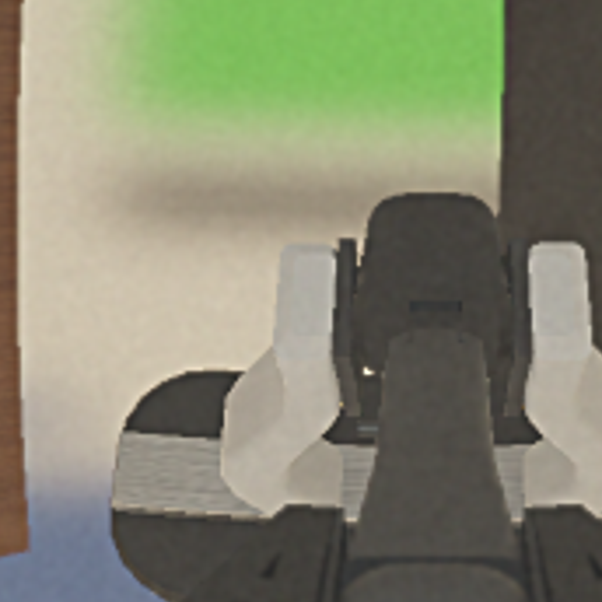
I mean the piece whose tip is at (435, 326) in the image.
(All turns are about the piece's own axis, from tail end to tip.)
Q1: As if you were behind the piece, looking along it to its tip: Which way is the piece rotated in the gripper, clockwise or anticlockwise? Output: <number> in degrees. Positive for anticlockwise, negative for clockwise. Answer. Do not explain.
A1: 0
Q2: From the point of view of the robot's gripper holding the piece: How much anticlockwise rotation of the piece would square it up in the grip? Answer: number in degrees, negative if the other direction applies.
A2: 0
